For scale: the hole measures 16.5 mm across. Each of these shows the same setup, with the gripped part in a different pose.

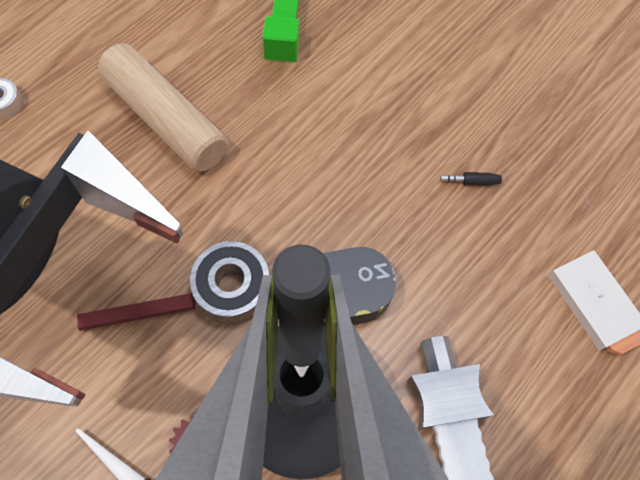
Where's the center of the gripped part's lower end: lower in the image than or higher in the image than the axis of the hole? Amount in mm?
0.0 mm
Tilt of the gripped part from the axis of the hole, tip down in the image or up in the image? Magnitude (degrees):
0 degrees
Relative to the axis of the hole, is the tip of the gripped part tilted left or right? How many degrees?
0 degrees
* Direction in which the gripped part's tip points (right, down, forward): [0.00, 0.39, 0.92]
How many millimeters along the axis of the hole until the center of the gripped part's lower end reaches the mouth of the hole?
Hard to tell when looking along the axis: roughly 0 to 16 mm. A look from the side would help.

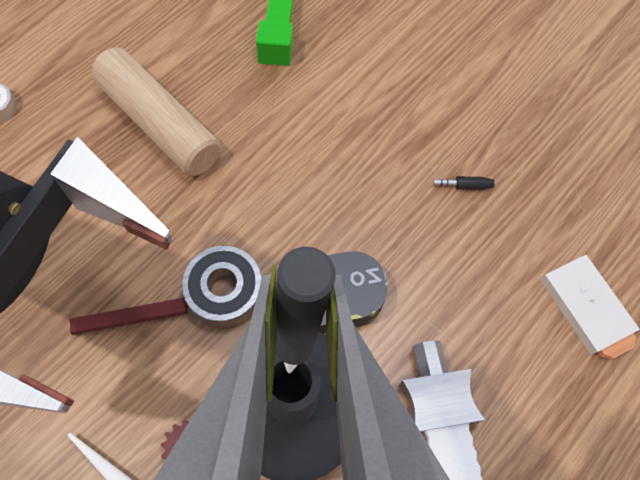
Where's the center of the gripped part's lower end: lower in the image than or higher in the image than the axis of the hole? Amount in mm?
3.4 mm higher
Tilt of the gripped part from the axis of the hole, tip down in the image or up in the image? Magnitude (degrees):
1 degree up
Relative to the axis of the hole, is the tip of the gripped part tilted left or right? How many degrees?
3 degrees left
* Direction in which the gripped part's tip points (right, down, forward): [-0.05, 0.37, 0.93]
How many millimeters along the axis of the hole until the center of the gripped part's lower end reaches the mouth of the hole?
Hard to tell when looking along the axis: roughly 0 to 17 mm. A look from the side would help.

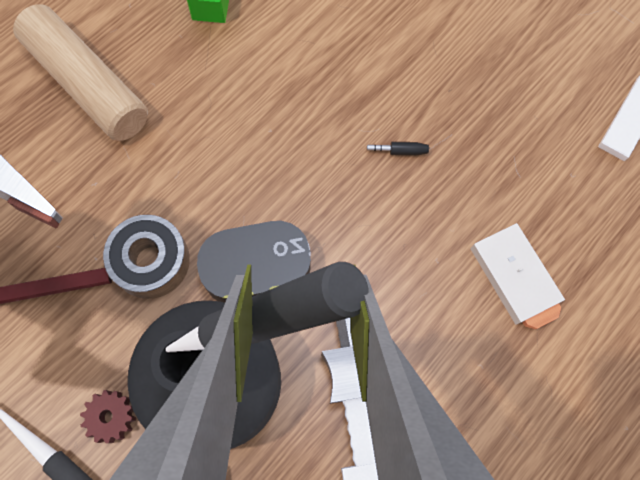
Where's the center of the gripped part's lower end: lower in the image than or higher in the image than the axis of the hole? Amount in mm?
3.0 mm higher
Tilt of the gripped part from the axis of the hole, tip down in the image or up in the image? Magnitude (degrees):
0 degrees
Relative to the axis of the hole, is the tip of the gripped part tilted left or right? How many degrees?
31 degrees left
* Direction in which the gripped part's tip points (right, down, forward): [-0.51, 0.26, 0.82]
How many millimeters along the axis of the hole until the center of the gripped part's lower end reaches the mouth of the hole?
Hard to tell when looking along the axis: roughly 1 to 25 mm. A look from the side would help.

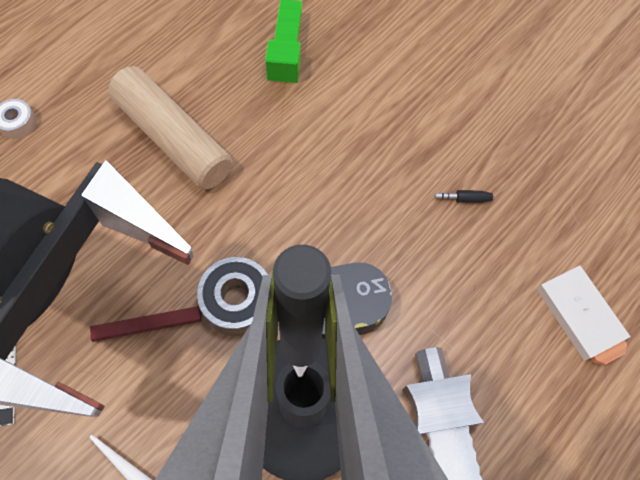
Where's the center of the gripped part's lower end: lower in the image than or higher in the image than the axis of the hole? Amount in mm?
1.3 mm higher
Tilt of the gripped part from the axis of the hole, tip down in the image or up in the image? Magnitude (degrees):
0 degrees
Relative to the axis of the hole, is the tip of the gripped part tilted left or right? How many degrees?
0 degrees
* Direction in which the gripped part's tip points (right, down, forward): [-0.01, 0.39, 0.92]
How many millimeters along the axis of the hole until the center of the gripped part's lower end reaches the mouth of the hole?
Hard to tell when looking along the axis: roughly 11 to 37 mm. A look from the side would help.
